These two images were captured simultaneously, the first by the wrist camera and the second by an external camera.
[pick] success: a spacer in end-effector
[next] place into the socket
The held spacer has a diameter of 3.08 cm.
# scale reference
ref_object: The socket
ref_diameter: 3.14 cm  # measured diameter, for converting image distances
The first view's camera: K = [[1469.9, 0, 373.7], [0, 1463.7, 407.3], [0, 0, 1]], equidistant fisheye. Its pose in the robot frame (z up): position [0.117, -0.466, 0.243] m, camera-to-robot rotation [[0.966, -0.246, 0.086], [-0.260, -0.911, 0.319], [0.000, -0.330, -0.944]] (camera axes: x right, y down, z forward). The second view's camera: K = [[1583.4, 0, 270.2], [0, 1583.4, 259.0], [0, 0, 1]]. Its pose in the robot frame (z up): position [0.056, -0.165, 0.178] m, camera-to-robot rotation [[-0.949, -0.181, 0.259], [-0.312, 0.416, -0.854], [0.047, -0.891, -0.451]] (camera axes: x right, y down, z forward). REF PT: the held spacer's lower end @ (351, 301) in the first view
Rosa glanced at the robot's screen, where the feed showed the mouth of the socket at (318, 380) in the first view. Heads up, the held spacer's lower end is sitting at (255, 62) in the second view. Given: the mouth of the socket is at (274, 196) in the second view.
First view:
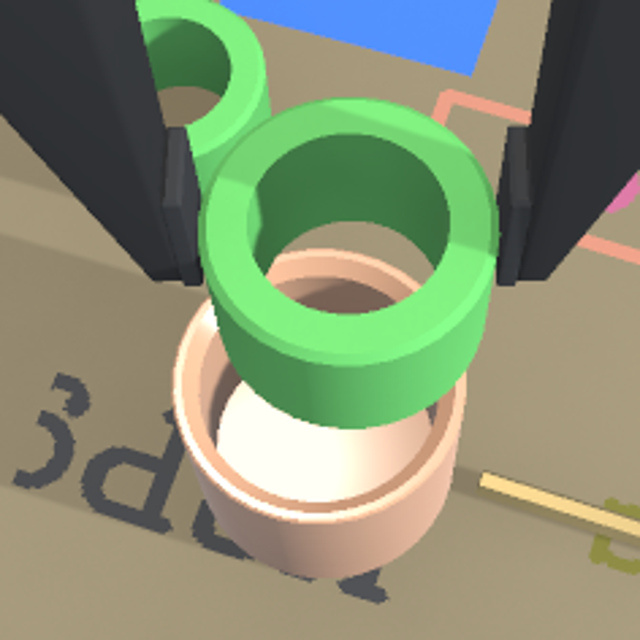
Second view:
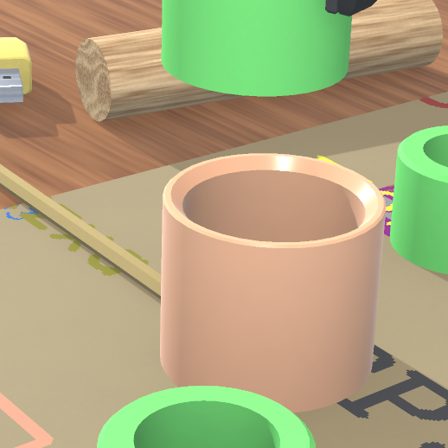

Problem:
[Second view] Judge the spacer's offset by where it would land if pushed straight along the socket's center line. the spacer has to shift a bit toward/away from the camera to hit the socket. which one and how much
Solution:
toward, 2 mm

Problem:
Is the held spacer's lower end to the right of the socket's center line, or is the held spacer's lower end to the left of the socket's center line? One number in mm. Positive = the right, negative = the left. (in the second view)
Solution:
-4

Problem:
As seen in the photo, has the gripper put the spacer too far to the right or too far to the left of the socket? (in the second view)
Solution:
It has put it too far to the left.
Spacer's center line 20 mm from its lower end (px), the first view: (348, 223)
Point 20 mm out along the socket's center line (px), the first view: (312, 320)
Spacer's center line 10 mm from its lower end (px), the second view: (257, 4)
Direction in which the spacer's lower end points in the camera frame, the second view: [-0.05, 0.89, 0.45]
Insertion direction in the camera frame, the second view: [-0.05, 0.89, 0.45]
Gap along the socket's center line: 23 mm
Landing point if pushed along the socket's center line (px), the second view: (249, 191)
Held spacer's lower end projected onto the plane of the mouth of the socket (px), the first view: (353, 373)

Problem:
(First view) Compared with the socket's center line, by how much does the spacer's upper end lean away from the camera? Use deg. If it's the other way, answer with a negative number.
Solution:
0
